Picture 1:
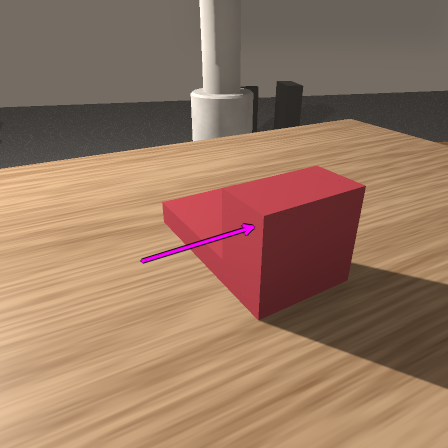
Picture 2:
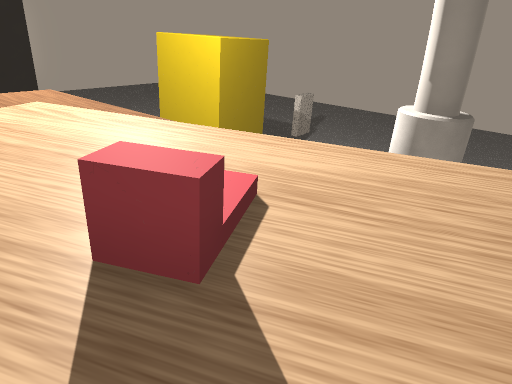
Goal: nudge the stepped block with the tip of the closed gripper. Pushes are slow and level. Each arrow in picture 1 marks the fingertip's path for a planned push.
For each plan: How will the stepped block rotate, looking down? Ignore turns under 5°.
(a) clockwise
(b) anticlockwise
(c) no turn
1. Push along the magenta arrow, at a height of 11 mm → a
